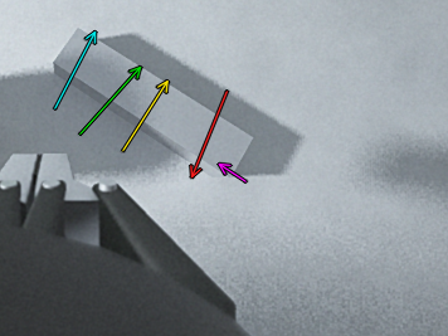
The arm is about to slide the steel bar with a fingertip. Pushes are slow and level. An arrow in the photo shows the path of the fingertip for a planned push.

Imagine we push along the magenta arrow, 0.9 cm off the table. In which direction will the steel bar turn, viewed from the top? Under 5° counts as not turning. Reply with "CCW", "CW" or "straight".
straight
